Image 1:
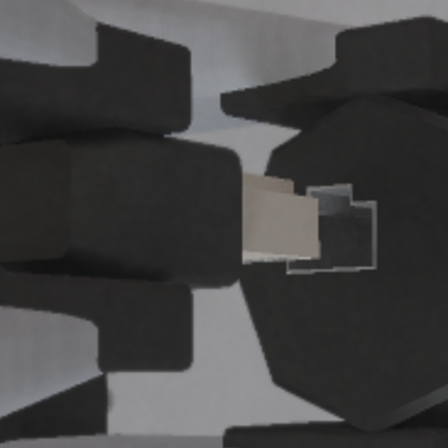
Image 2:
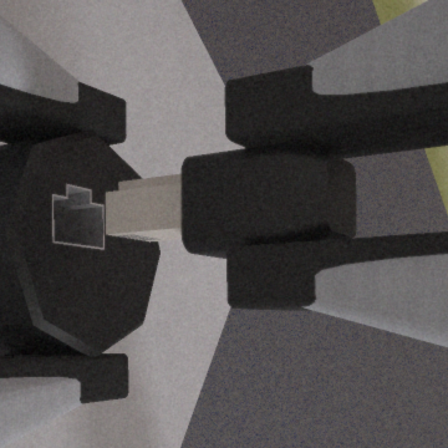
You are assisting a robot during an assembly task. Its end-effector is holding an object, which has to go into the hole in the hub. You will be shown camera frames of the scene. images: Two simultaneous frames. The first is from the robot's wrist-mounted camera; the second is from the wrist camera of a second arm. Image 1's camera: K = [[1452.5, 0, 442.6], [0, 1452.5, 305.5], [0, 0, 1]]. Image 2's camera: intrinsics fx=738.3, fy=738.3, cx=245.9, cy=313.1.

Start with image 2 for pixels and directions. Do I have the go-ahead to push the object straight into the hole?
Yes. It's lined up and straight, so slide it straight in.
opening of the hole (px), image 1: [330, 237]
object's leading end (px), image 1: [277, 231]
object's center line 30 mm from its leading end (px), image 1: [84, 208]
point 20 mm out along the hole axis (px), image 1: [221, 225]
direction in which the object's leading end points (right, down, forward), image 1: [0.51, 0.03, 0.86]
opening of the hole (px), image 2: [79, 223]
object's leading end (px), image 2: [127, 218]
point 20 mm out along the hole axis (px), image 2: [177, 213]
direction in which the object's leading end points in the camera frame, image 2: [-0.88, 0.02, 0.48]
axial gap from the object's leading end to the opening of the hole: 10.2 mm
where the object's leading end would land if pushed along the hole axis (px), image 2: [79, 223]
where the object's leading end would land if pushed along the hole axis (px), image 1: [330, 237]
